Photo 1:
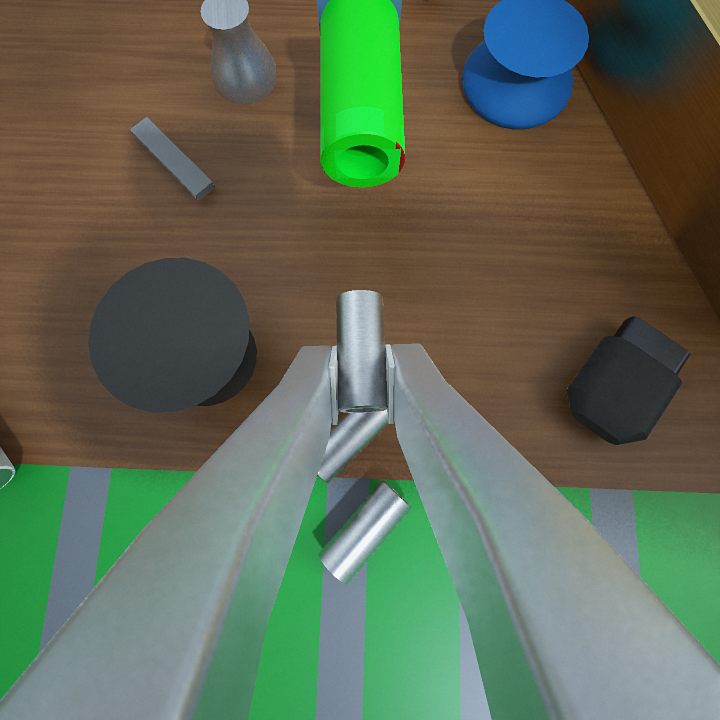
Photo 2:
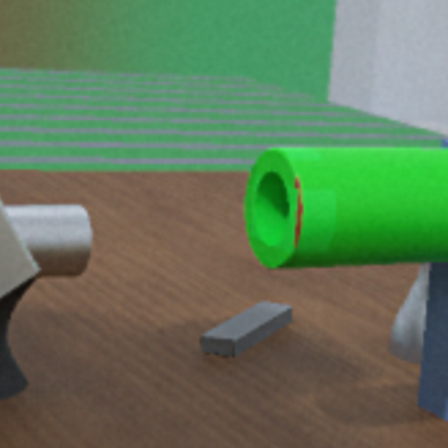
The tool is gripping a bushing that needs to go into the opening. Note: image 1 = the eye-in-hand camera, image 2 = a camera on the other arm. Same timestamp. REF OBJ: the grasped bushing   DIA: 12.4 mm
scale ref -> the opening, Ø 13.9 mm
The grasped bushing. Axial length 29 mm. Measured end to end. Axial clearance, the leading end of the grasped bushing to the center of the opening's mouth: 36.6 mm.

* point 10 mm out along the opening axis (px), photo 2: [222, 209]
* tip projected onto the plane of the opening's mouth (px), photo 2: [264, 235]
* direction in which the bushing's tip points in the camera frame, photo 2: [0.81, 0.06, 0.59]
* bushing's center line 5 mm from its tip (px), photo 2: [50, 241]
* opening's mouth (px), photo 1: [362, 163]
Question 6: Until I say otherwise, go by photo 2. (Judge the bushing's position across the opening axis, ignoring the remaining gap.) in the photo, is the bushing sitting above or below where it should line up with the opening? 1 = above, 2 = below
2
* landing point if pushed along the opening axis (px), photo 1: [356, 175]
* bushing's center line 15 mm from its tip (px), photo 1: [361, 354]
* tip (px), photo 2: [77, 240]
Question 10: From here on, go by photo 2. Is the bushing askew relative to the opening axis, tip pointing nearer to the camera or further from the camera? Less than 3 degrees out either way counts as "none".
none
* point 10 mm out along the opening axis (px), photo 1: [363, 196]
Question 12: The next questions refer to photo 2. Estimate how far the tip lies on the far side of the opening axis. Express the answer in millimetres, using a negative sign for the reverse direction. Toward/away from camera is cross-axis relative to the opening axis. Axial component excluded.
2.8
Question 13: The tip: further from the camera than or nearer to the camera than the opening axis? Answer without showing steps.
further
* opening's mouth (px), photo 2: [271, 208]
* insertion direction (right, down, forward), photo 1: [-0.02, -0.98, 0.21]
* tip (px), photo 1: [359, 298]
